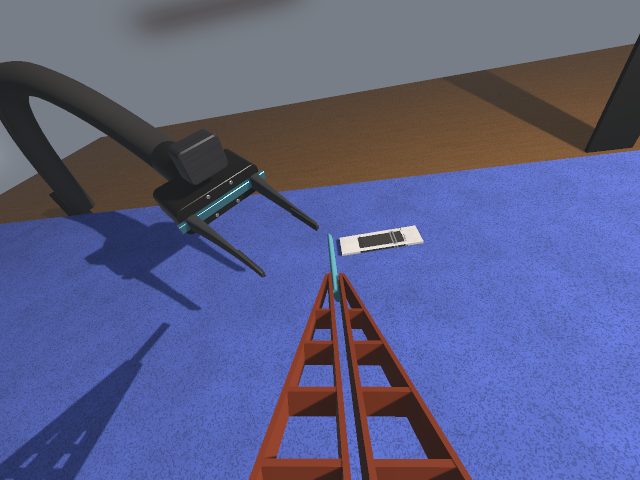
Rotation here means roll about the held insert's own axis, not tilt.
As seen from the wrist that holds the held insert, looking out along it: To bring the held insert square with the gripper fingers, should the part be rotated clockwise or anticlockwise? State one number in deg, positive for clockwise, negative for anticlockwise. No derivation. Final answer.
18.9
